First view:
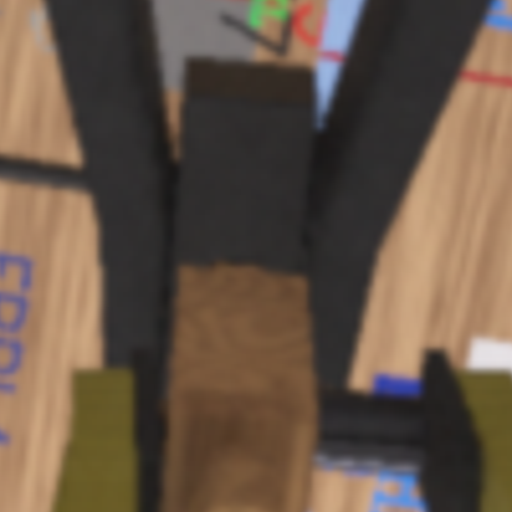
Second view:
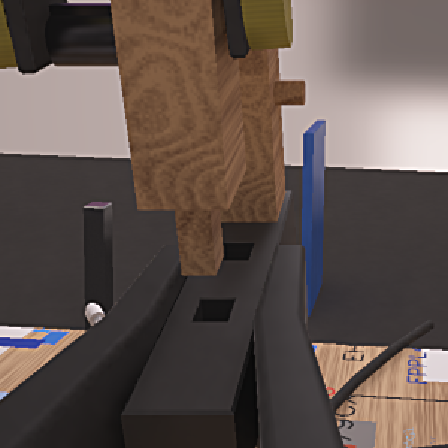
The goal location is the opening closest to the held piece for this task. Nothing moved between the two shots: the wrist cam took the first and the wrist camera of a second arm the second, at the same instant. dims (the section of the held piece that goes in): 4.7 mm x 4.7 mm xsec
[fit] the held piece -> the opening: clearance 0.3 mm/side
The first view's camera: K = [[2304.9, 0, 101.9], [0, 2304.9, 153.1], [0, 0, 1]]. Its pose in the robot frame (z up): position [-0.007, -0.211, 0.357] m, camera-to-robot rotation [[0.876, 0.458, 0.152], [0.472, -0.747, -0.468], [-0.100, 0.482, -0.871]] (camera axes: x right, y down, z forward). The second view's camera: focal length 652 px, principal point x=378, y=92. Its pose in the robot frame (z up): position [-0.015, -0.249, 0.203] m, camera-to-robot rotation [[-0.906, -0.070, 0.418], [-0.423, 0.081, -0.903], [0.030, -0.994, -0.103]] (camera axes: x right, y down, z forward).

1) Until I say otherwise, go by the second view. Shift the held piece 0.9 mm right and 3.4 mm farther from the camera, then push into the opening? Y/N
Yes. It's already straight, so go ahead.
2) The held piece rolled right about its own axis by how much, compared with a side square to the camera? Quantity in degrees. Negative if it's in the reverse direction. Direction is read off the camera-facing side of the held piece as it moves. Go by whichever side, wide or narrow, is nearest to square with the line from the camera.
-17
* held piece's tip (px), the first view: x=237, y=288
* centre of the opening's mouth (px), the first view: x=235, y=288
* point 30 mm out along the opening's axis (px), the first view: x=235, y=402
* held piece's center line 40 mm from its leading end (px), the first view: x=237, y=456
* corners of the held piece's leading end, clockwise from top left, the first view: x=215, y=263, x=263, y=267, x=259, y=312, x=210, y=308
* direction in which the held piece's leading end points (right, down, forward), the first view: [0.06, -0.28, 0.96]
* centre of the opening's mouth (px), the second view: x=214, y=309
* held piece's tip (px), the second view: x=203, y=266
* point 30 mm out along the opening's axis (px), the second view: x=196, y=122
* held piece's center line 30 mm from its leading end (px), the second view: x=182, y=59
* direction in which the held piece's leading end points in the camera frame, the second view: [0.00, 0.95, 0.32]
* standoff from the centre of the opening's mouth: 9.8 mm
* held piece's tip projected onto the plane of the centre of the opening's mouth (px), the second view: x=209, y=324
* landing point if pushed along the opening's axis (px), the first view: x=237, y=255
